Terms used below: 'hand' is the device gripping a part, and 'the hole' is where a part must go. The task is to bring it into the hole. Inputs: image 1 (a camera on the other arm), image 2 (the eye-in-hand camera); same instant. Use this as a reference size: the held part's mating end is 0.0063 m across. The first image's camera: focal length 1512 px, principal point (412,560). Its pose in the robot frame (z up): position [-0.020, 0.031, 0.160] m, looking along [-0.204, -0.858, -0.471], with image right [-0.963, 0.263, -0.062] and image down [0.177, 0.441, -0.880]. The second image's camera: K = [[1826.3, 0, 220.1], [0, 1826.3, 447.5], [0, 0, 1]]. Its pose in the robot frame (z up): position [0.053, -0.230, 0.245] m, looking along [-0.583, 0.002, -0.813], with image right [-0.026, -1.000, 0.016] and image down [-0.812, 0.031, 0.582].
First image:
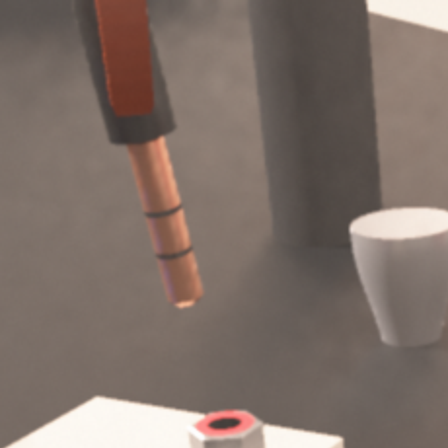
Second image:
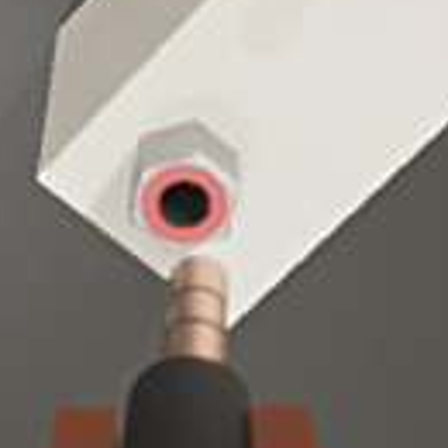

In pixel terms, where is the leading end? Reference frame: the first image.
(187,301)
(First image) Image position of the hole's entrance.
(224,423)
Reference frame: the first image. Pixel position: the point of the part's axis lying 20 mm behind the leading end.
(158,191)
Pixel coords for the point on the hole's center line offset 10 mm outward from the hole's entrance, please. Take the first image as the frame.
(218,372)
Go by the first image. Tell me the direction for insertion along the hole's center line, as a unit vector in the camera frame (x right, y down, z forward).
[0.06, 0.88, 0.47]
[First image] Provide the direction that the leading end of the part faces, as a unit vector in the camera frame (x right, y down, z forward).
[0.17, 0.84, 0.52]
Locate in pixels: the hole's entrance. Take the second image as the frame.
(184,204)
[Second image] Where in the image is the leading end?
(199,278)
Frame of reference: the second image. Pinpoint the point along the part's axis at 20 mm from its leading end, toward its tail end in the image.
(192,362)
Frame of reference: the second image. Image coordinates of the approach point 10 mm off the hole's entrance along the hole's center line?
(184,246)
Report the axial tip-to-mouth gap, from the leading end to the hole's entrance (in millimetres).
23.3
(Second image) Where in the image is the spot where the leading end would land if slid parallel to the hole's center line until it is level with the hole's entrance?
(198,176)
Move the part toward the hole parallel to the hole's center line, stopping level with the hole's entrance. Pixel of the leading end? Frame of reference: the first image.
(203,423)
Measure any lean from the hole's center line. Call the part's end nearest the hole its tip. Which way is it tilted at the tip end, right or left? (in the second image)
right
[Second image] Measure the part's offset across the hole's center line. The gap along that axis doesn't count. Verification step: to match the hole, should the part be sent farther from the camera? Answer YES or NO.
YES
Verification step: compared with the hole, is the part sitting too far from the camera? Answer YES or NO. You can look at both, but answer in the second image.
NO
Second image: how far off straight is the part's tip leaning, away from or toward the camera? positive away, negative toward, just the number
+7°
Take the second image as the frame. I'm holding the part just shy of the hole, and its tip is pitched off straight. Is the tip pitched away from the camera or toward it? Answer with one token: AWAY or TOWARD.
AWAY
